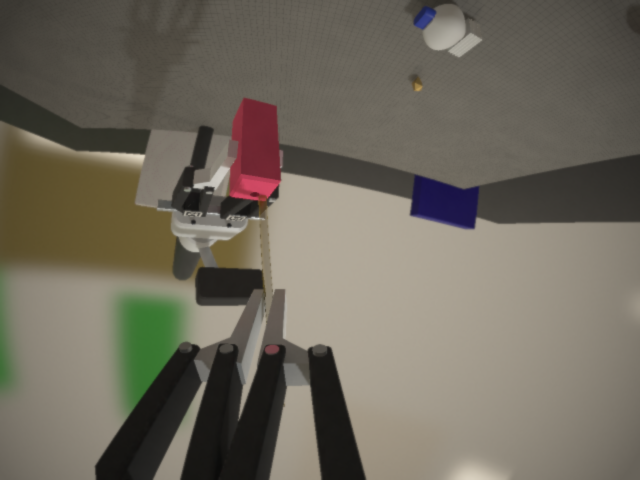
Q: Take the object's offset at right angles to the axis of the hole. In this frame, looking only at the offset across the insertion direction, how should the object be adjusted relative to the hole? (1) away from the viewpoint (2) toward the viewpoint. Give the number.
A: 2
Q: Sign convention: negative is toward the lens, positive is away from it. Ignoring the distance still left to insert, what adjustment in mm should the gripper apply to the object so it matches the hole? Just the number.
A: -2.7
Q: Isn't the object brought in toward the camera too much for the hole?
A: No
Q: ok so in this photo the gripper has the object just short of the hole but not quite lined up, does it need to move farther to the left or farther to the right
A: farther to the left
